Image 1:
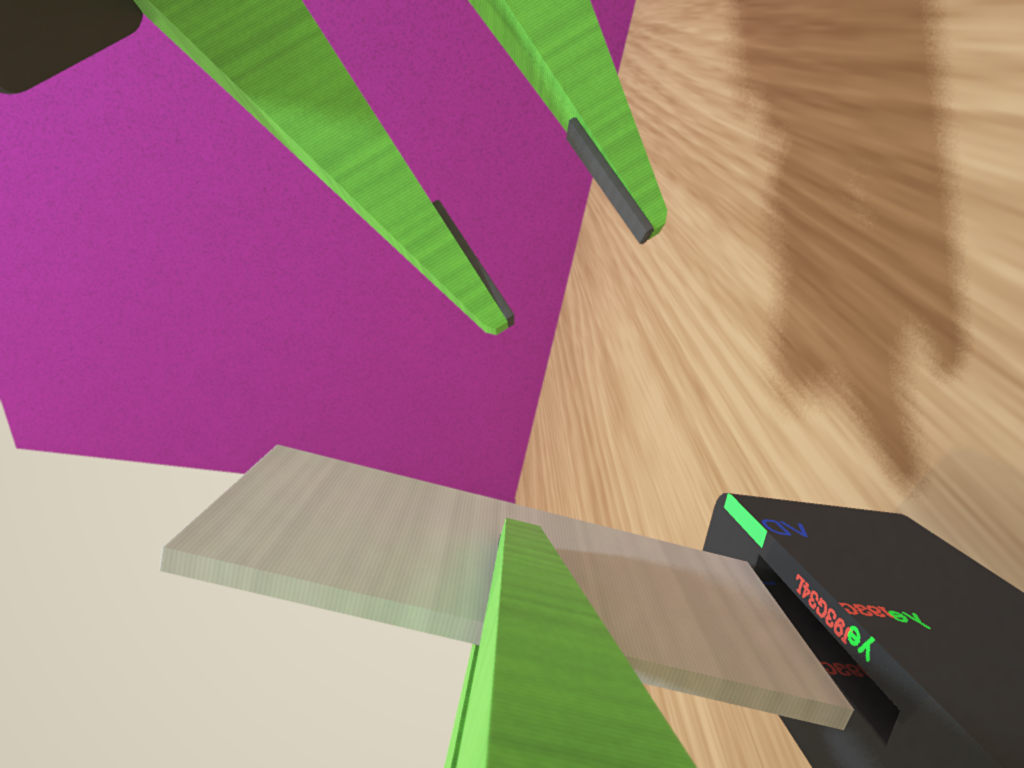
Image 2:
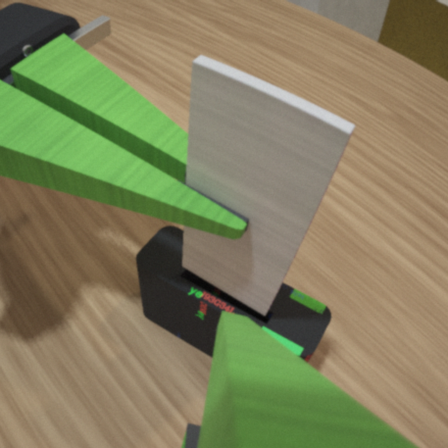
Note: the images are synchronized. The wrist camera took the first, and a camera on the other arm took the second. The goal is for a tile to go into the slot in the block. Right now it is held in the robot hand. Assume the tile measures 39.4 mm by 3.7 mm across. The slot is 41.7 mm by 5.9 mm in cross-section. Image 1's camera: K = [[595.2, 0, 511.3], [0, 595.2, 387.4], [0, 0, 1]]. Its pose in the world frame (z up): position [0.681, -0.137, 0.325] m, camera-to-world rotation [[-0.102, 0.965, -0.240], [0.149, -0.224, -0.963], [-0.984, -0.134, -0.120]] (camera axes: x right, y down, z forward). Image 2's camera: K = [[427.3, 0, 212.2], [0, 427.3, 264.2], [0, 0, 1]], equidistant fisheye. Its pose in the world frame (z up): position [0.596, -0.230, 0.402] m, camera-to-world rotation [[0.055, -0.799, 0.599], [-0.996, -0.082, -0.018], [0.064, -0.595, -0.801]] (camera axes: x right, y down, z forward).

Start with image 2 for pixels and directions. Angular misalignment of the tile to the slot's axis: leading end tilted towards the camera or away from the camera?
Away
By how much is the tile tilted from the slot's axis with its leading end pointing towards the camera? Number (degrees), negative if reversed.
-7
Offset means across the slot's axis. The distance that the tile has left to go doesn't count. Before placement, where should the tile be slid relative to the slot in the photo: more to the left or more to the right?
It should be slid more to the right.
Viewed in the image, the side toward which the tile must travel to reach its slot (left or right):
Right
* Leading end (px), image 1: (787, 631)
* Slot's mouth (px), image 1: (809, 631)
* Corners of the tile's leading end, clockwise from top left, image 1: (748, 562), (855, 709), (844, 730), (741, 577)
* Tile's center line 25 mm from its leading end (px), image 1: (651, 598)
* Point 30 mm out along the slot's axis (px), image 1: (647, 616)
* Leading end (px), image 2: (225, 287)
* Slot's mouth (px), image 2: (226, 294)
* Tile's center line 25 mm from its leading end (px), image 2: (232, 256)
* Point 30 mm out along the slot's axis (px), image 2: (233, 248)
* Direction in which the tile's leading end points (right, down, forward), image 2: [-0.08, 0.48, 0.87]
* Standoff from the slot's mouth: 0.005 m
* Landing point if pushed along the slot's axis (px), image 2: (224, 293)
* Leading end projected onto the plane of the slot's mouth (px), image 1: (812, 633)
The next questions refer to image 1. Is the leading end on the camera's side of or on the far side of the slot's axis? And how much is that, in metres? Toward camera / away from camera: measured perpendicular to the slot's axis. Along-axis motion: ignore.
Camera's side, 0.001 m
